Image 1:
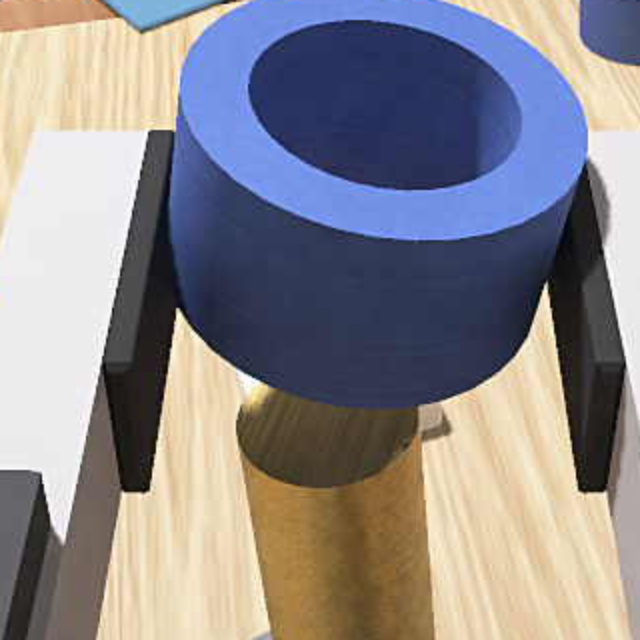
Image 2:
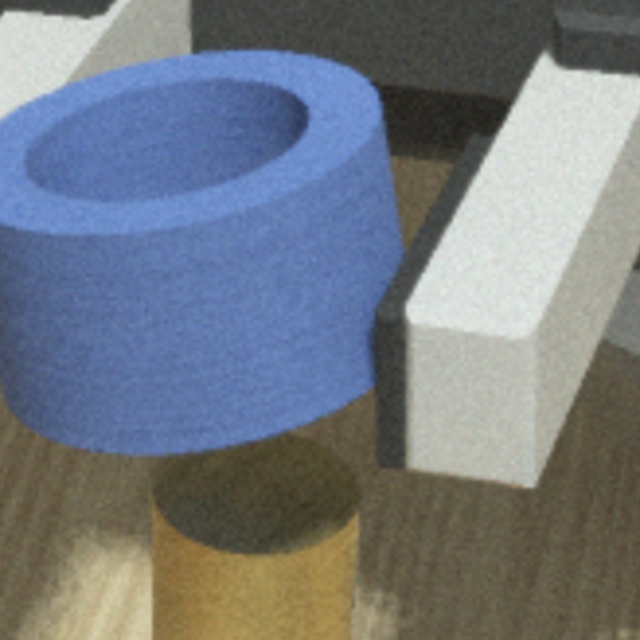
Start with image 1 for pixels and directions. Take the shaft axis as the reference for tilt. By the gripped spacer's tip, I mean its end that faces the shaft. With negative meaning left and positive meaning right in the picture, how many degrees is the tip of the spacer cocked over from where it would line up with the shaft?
-12°
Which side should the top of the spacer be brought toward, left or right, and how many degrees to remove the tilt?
Left, 12°
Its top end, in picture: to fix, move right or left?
left
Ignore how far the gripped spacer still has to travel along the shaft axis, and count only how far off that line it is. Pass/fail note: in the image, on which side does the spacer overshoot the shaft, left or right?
Right
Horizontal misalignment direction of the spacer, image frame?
right
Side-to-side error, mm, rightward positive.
3 mm
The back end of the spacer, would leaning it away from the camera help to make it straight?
Yes
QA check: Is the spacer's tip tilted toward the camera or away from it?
The tip is tilted 6° away from the camera.
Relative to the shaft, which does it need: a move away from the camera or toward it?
toward
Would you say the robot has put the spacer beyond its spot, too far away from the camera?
Yes
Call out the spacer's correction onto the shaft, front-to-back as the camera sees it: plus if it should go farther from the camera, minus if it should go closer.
-3 mm
